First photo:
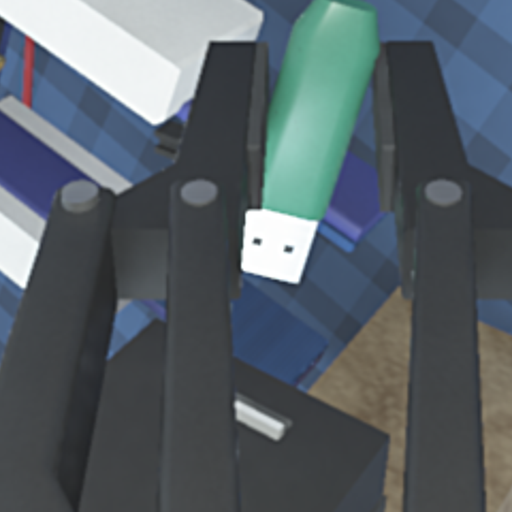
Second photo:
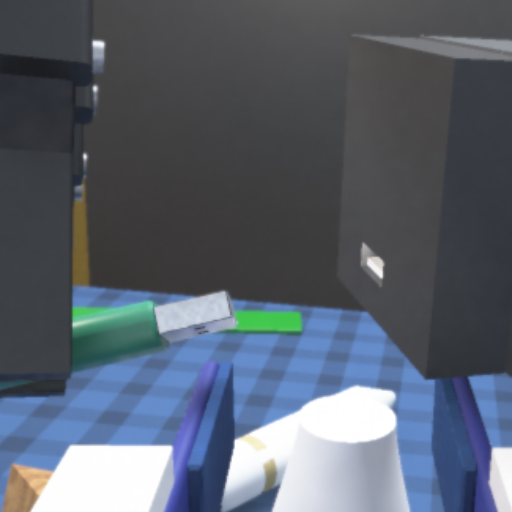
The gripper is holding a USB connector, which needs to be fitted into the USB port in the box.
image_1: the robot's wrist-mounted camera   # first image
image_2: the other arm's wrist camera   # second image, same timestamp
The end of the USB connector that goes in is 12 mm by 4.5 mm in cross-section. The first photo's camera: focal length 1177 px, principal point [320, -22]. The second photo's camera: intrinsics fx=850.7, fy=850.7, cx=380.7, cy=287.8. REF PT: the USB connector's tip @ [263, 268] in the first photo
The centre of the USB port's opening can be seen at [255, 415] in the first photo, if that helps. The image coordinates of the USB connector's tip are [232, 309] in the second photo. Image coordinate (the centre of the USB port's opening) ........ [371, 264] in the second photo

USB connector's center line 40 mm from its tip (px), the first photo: [332, 50]
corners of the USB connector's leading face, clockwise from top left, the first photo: [229, 252], [298, 269], [298, 283], [228, 266]
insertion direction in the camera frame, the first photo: [-0.07, 0.91, 0.41]
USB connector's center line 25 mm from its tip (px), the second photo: [82, 343]
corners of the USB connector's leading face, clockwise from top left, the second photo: [226, 290], [232, 302], [238, 327], [232, 317]
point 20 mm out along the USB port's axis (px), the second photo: [261, 268]
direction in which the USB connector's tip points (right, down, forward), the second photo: [0.97, -0.22, 0.13]
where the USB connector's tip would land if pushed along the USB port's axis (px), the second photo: [375, 302]
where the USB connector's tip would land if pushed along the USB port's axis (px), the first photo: [256, 385]

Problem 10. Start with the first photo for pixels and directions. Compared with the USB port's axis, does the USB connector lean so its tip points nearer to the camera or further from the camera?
nearer

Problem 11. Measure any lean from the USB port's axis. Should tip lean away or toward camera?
away

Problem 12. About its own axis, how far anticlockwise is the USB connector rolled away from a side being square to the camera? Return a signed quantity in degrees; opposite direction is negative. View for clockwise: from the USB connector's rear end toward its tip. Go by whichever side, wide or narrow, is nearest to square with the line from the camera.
+8

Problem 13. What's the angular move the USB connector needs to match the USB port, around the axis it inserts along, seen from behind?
31 degrees clockwise

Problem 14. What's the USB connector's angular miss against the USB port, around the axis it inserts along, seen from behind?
31 degrees counterclockwise

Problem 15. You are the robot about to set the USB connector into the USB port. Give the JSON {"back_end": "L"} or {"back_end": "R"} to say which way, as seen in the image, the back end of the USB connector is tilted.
{"back_end": "R"}

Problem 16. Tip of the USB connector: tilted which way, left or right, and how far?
13° to the left

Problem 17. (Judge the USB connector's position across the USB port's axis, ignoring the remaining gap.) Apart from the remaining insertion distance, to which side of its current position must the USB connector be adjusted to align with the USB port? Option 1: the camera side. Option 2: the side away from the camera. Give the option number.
1

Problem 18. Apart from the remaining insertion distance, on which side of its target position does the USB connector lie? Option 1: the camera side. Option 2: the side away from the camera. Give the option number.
2

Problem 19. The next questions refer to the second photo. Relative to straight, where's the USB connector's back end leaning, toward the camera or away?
It's leaning away from the camera.
